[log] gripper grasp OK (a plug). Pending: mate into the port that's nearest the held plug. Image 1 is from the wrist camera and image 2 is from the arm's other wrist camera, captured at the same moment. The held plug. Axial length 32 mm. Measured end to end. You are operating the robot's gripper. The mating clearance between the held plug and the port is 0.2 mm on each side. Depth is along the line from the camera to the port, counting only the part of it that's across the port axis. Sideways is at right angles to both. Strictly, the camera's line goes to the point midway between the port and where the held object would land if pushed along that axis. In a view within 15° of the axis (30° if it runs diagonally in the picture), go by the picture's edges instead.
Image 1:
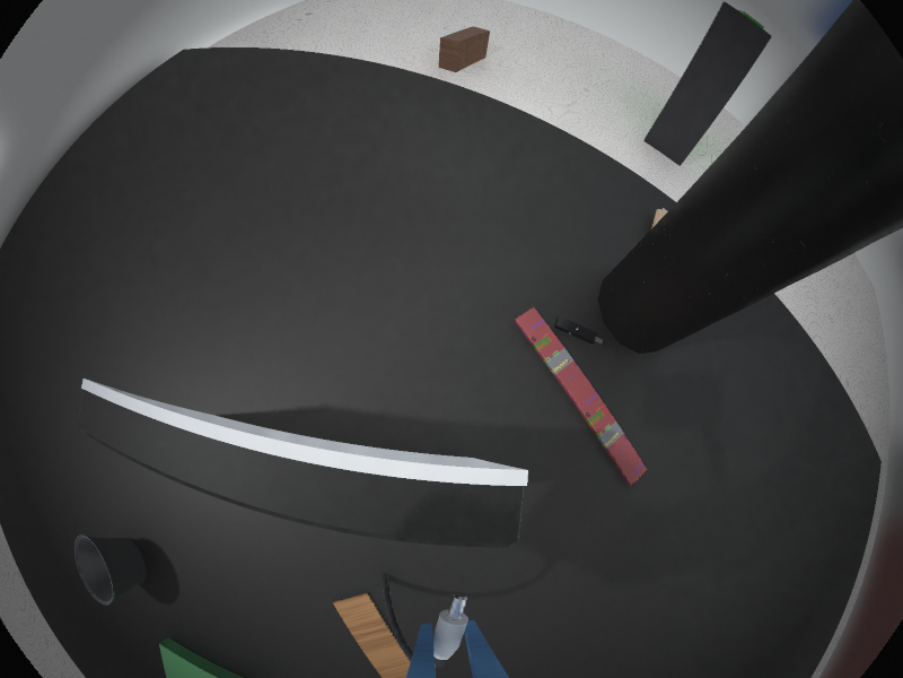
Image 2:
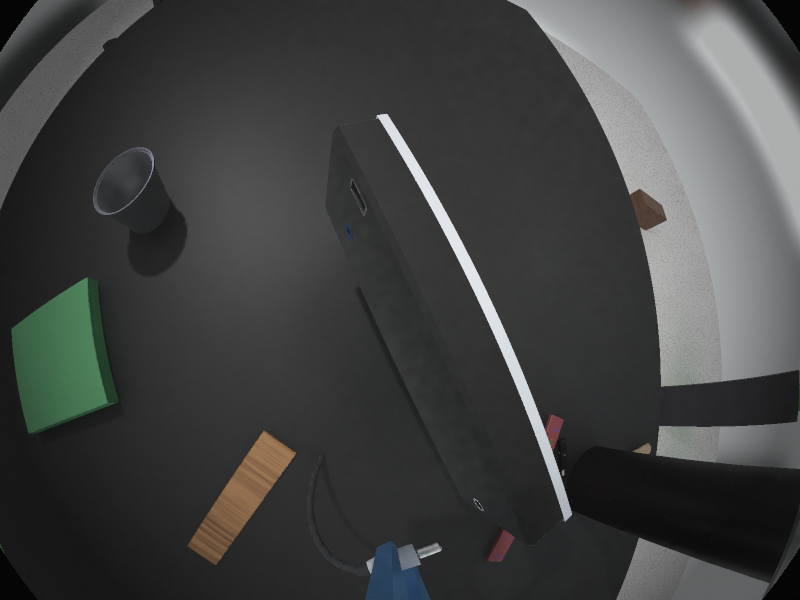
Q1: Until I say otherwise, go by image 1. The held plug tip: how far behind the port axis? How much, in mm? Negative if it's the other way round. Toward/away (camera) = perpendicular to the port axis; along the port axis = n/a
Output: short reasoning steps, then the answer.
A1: Image 1: tip at (461, 594), port at (469, 520)
Image 2: tip at (440, 545), port at (478, 504)
Let g be the gap along the axis, d the offset away from image 1's camera, and s the offset to the right in image 1
s ≈ -0.3 mm
In image 1 it looks 29.3 mm out along the axis: 0.98 g - 0.21 d = 29.3
In image 2 it looks 6.5 mm across the axis (down is positive): -0.5 d + 0.86 s = 6.5
Solving: g = 27.0 mm, d = -13.5 mm
Answer: -13.5

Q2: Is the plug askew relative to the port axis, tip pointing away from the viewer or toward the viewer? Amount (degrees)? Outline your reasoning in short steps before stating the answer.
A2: Tip at (461, 594)
30 mm back along its center line: (442, 651)
If it were straight, that would be at (453, 656)
The difference has a component of 3.1 px away from the viewer
At about 1.31 px/mm, that's 3.1 / 1.31 = 2.4 mm
Its rear end leans asin(2.4 / 30) = 5° that way, so its tip points toward the viewer
Answer: 5° toward

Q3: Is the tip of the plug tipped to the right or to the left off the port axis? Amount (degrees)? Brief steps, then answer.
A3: Tip at (461, 594)
30 mm back along its center line: (442, 651)
If it were straight, that would be at (453, 656)
The difference has a component of 11.9 px to the left
At about 2.62 px/mm, that's 11.9 / 2.62 = 4.5 mm
Its rear end leans asin(4.5 / 30) = 9° that way, so its tip points to the right
Answer: 9° right
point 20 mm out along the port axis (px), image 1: (465, 566)
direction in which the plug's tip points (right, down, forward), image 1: [0.23, -0.95, 0.23]
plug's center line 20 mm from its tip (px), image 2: (396, 560)
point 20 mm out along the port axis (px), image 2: (444, 526)
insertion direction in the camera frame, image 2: [0.87, -0.37, 0.33]
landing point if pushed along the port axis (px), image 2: (491, 511)
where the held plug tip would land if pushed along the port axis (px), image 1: (468, 528)
